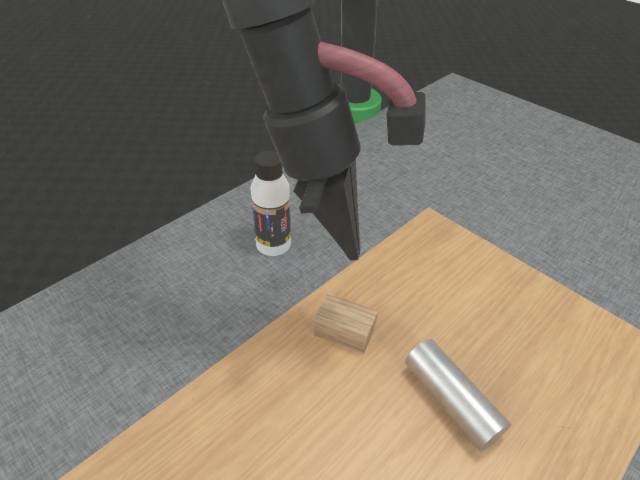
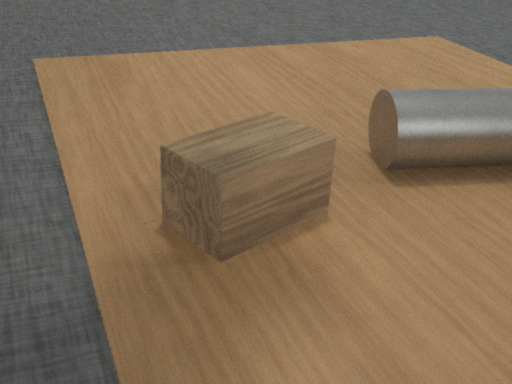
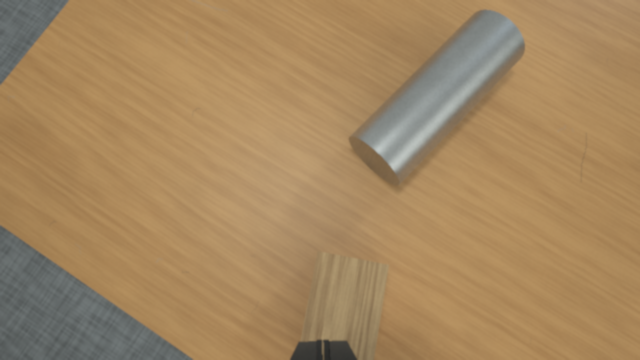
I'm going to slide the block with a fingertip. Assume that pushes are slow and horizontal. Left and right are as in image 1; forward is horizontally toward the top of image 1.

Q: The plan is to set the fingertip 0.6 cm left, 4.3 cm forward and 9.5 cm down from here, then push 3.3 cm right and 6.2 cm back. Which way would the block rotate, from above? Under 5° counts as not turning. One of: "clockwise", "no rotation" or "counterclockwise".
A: clockwise
